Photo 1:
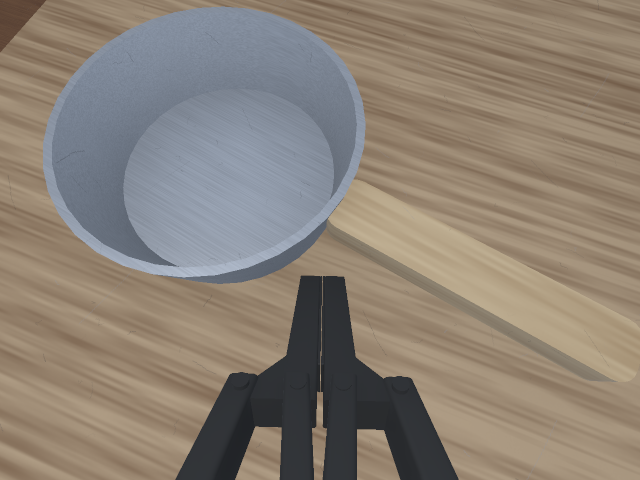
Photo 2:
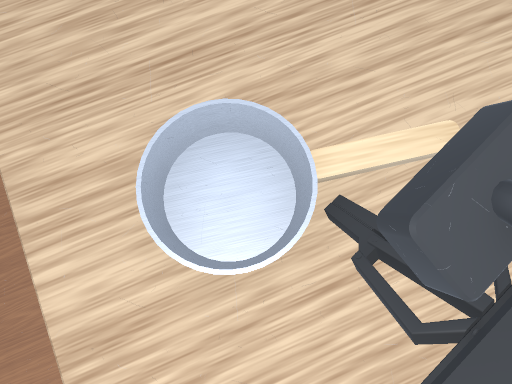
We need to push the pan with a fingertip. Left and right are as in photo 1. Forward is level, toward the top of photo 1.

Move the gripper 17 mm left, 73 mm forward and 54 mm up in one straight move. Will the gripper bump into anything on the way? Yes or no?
Yes
